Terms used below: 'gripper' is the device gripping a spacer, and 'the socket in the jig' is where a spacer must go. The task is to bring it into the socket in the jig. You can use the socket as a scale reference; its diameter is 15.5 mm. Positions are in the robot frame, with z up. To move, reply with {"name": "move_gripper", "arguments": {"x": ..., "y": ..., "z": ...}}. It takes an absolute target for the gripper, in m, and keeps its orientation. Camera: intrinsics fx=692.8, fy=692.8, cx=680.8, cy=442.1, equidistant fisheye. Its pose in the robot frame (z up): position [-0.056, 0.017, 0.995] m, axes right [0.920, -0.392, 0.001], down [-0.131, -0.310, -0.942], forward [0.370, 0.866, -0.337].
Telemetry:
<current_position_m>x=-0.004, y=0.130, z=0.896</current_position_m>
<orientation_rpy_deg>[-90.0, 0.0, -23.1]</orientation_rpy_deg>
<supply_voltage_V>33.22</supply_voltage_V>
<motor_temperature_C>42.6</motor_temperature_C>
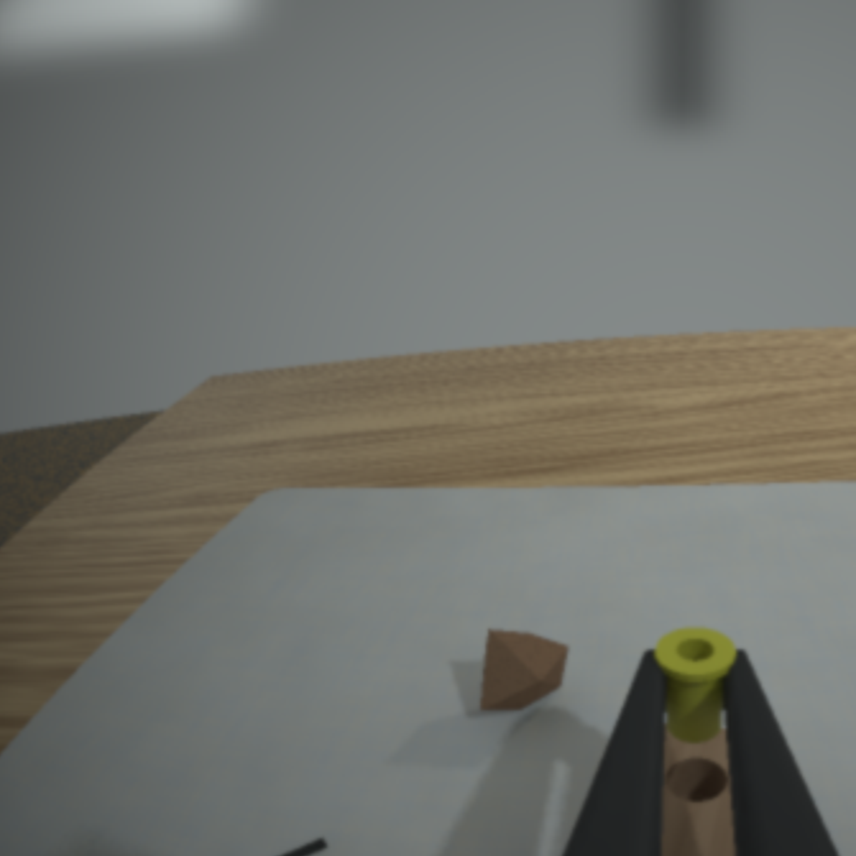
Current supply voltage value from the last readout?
33.22 V
